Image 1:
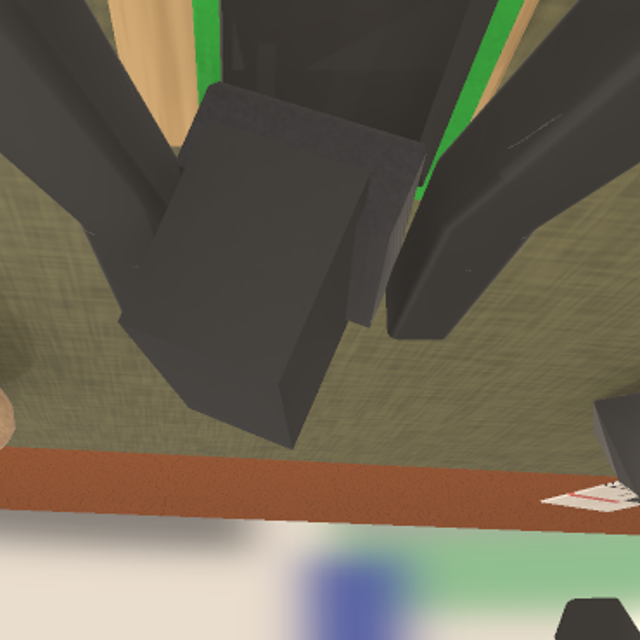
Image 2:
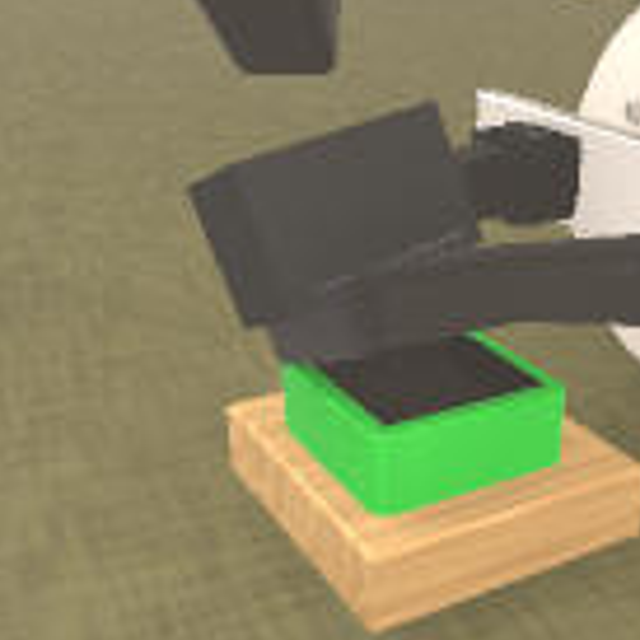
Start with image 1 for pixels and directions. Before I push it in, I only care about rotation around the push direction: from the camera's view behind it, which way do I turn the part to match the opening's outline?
Clockwise
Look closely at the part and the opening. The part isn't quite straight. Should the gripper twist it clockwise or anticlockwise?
clockwise
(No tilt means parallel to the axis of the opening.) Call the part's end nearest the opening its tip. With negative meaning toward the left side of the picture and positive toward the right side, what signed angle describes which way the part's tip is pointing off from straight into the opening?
+24°
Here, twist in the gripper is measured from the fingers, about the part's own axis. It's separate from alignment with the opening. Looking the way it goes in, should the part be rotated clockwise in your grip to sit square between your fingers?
Yes
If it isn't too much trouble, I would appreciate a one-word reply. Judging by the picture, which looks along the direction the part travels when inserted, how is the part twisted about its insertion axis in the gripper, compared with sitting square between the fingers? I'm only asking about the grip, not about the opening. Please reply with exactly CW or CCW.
CCW
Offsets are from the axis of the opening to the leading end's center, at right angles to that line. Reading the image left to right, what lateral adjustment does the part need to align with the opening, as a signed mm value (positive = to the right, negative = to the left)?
+3.0 mm
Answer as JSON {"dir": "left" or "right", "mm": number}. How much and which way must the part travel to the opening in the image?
{"dir": "right", "mm": 3.0}
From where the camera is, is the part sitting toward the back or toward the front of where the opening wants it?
back
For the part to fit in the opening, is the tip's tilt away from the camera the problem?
No
